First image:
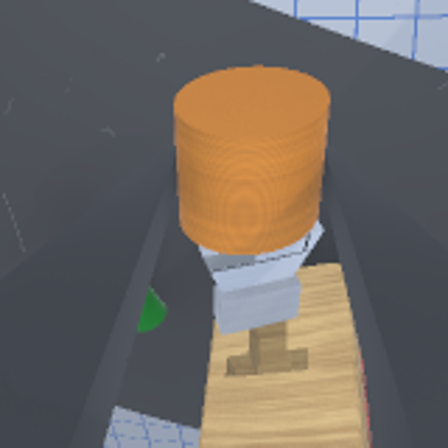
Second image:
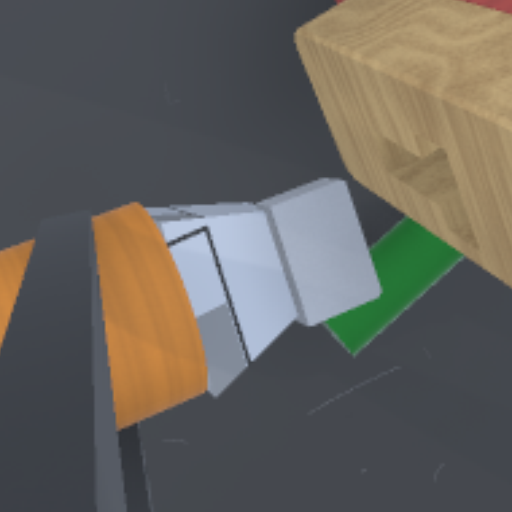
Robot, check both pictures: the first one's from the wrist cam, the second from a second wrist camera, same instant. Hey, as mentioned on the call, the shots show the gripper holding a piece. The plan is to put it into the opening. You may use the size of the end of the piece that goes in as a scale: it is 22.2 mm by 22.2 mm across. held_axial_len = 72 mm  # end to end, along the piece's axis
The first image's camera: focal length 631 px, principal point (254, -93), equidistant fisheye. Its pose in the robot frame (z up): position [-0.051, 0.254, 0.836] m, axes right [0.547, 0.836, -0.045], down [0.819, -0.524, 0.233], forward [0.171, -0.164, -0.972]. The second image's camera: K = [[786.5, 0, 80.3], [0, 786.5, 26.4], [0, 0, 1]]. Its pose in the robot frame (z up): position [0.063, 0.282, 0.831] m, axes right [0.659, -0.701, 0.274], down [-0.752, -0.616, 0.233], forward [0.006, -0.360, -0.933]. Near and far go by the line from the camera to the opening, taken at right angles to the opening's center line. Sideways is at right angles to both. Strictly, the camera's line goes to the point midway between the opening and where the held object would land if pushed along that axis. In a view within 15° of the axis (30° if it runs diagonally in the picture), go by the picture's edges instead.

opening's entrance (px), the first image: (267, 343)
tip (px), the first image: (247, 300)
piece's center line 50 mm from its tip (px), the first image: (250, 174)
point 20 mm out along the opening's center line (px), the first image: (252, 304)
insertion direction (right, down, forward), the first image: [0.22, 0.95, 0.22]
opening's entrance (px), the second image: (418, 174)
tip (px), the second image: (333, 228)
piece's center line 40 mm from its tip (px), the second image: (149, 302)
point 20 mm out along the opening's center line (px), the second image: (335, 228)
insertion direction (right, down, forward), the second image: [0.86, -0.49, 0.13]
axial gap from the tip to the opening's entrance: 19.7 mm
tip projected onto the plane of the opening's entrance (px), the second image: (413, 177)
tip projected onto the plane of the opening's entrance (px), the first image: (262, 338)
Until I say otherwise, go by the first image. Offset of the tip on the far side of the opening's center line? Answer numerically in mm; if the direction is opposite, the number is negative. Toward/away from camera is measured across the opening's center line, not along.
2.5
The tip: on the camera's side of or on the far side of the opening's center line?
far side
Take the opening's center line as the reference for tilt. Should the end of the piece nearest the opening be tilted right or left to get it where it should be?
right
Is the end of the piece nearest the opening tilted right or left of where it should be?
left
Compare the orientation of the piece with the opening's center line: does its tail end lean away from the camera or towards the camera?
towards
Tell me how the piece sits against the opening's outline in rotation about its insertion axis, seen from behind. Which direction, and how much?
Counterclockwise, 21 degrees
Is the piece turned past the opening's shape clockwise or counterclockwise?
counterclockwise
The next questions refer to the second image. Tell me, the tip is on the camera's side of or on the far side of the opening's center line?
far side
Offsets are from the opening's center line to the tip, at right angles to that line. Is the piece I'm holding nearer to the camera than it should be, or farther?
It's farther than it should be.
